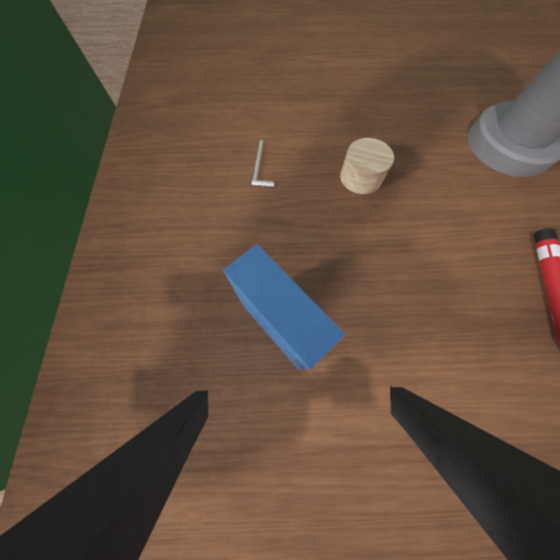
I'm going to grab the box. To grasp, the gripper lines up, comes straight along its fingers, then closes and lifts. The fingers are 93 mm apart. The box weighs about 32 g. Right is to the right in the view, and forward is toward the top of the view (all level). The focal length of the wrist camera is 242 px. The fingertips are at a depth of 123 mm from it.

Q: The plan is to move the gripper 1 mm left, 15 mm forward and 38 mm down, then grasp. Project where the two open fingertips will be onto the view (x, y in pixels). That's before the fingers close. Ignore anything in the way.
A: [224, 370] and [361, 368]

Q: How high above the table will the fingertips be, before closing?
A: 25 mm

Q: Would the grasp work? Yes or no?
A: No

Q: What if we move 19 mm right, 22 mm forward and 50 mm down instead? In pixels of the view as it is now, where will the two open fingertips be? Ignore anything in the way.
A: [256, 360] and [381, 358]

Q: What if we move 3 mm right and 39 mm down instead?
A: [229, 395] and [369, 393]

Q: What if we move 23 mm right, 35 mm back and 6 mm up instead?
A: [249, 494] and [461, 490]

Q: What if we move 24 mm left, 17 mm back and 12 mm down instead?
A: [165, 435] and [340, 432]

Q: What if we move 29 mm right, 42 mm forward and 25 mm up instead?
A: [265, 311] and [460, 308]

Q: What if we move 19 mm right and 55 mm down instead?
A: [256, 393] and [384, 390]

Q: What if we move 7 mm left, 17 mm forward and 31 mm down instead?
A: [213, 367] and [355, 364]
